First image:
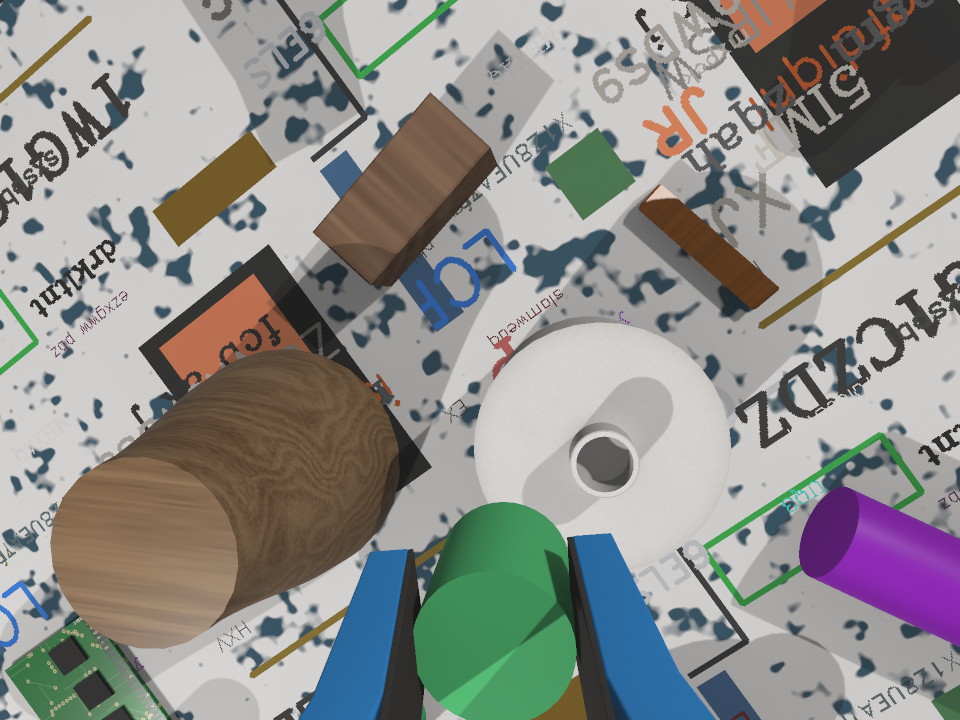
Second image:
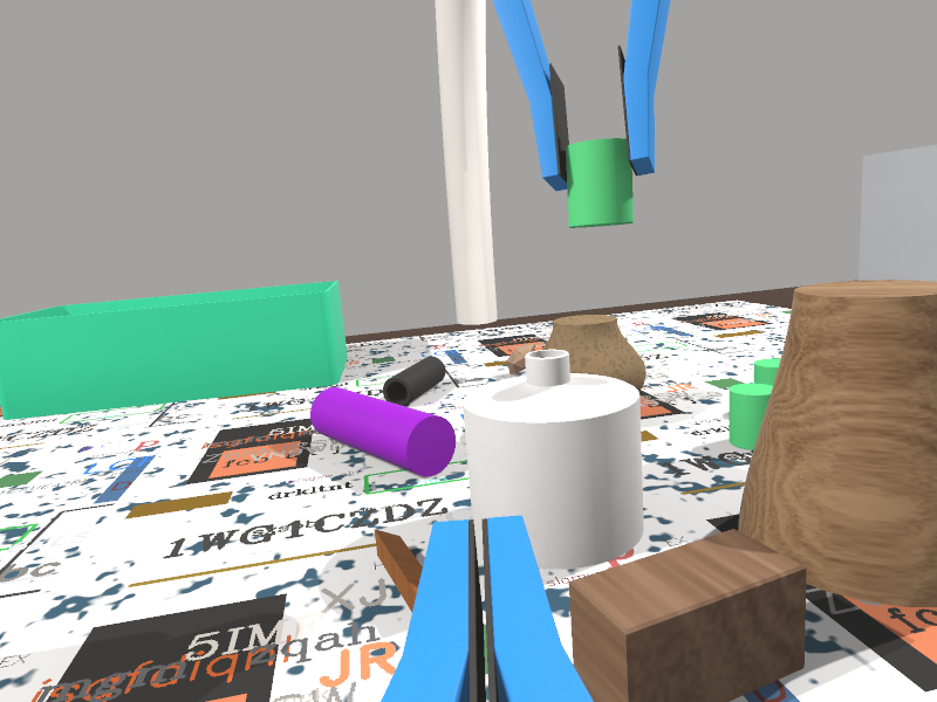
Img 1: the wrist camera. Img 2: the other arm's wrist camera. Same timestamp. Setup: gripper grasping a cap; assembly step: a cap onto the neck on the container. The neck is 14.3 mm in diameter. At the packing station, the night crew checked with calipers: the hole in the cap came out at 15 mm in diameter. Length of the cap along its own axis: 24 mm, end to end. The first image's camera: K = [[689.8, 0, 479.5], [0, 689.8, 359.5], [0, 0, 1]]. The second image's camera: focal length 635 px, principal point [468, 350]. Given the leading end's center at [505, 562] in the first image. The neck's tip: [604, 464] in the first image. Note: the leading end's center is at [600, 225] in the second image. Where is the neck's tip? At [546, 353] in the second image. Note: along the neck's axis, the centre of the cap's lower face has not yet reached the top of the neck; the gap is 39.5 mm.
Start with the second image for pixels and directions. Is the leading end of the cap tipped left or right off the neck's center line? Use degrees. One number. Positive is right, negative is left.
0
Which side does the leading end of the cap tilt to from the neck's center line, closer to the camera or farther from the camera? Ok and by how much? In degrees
2 degrees closer
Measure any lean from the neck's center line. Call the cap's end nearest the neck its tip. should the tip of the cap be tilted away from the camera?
yes
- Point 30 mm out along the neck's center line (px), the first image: [619, 509]
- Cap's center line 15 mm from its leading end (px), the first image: [498, 611]
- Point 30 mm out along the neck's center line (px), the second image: [541, 260]
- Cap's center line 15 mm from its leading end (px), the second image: [599, 175]
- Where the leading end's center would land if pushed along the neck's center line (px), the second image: [606, 350]
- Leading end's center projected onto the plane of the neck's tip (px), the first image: [517, 490]
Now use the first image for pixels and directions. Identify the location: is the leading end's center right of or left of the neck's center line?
Left
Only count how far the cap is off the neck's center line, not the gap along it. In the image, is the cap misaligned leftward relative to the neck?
Yes
